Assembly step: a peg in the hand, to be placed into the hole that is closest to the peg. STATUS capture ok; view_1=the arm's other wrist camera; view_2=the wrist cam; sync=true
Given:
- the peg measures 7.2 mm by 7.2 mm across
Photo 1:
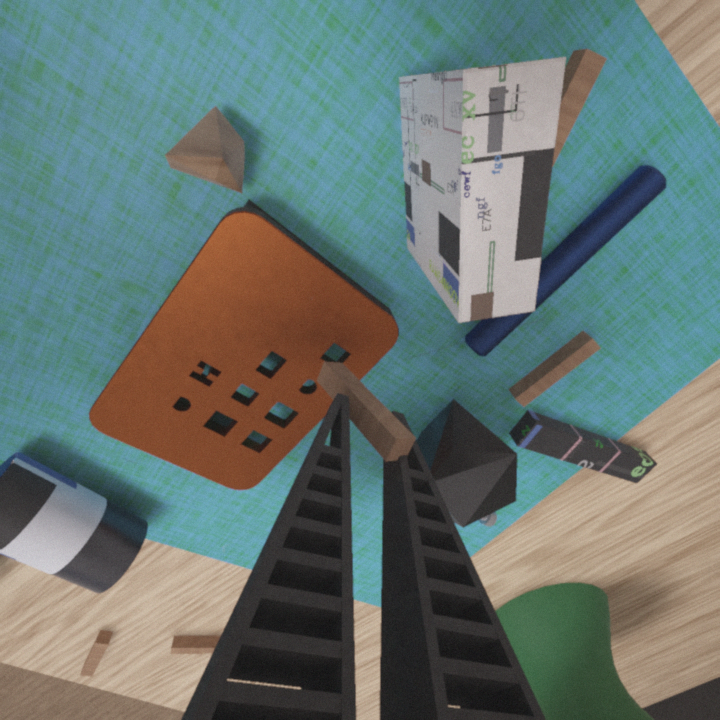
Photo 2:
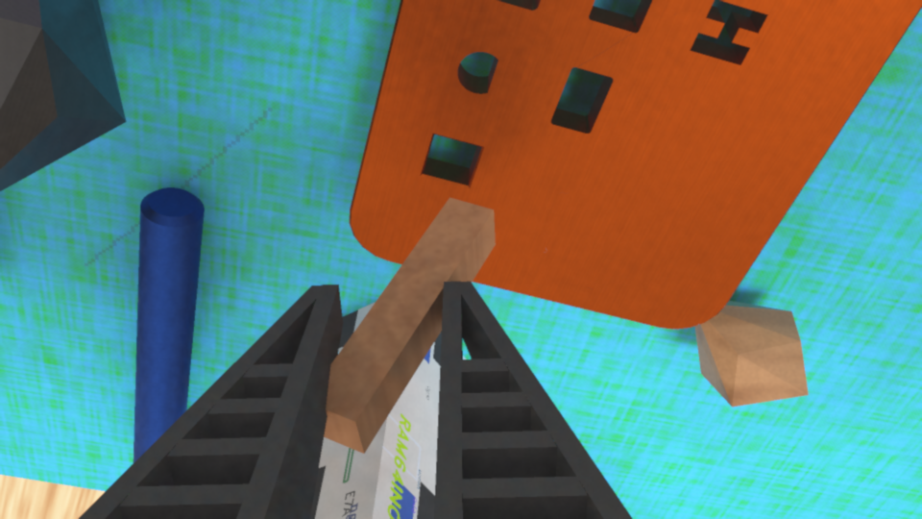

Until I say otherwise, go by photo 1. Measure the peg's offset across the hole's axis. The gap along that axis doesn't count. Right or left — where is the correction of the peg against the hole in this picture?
Right

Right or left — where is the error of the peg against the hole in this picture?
Left

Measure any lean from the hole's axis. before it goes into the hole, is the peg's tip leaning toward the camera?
yes

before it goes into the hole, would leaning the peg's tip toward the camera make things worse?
yes

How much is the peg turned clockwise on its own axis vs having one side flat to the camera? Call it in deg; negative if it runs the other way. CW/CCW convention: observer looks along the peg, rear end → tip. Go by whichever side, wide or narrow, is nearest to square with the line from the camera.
-35

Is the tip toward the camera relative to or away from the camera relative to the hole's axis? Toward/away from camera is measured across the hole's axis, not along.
toward

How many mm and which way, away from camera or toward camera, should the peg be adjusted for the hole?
3.2 mm away from the camera.

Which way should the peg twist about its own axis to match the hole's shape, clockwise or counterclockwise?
clockwise

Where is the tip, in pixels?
(329, 371)

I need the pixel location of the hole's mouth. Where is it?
(335, 356)

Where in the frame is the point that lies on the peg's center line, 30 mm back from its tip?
(380, 427)

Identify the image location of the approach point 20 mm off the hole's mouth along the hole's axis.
(340, 389)

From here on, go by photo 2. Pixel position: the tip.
(472, 221)

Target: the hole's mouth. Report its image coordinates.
(451, 161)

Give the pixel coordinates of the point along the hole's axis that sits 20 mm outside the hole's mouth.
(443, 237)

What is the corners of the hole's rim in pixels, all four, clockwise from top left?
(434, 135), (481, 148), (468, 187), (422, 175)

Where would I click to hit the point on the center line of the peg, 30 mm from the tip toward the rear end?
(373, 370)

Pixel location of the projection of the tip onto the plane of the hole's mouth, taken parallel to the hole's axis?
(476, 170)

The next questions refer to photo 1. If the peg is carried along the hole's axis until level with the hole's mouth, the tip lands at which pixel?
(327, 349)
